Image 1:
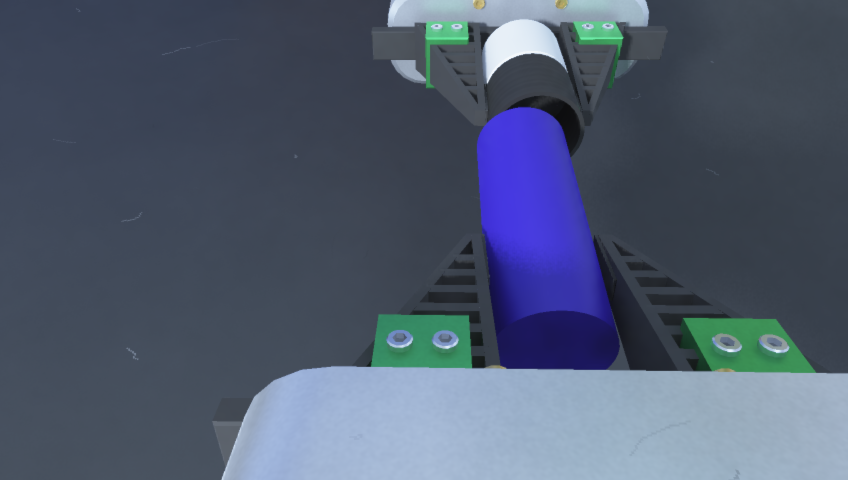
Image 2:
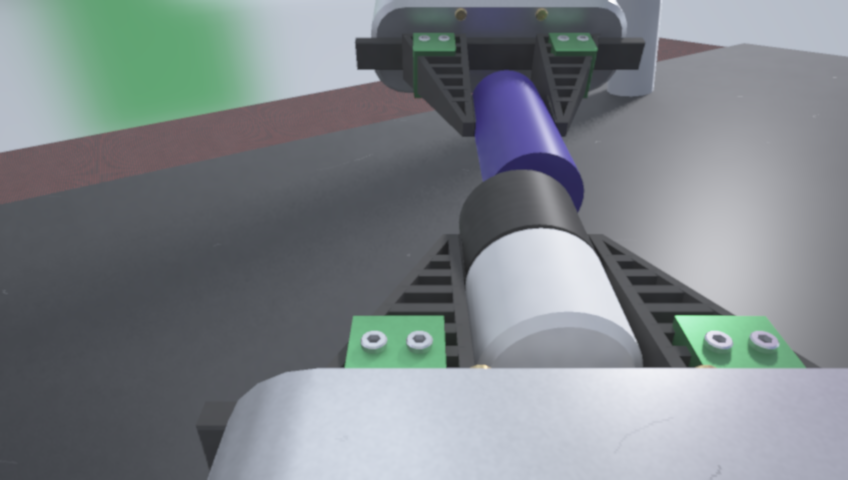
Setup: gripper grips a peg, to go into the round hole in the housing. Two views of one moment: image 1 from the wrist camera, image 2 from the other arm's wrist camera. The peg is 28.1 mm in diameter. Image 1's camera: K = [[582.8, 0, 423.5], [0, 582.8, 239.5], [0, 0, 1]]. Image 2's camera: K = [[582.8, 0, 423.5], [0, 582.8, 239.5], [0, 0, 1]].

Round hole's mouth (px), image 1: x=536, y=134
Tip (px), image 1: x=520, y=146
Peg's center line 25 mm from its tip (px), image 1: x=528, y=193
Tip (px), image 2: x=535, y=197
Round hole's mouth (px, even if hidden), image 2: x=516, y=222
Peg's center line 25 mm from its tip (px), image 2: x=523, y=161
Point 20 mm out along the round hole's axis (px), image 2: x=507, y=189
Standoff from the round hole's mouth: 11 mm
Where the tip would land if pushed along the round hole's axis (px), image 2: x=541, y=215
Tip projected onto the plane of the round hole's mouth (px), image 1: x=517, y=128

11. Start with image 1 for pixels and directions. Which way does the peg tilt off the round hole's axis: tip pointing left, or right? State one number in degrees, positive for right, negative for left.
0

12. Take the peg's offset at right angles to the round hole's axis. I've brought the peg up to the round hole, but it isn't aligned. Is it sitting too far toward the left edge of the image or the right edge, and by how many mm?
The left edge, 6 mm

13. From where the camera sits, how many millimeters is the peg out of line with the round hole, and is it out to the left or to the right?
6 mm, to the left

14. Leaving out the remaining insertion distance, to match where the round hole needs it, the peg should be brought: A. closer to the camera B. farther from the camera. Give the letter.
B
